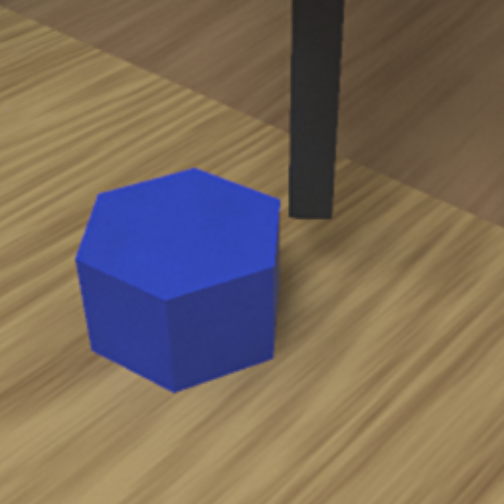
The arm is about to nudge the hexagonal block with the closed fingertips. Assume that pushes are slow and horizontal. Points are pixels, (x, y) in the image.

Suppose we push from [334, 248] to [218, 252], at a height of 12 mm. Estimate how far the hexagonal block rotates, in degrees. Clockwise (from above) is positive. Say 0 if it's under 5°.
-15
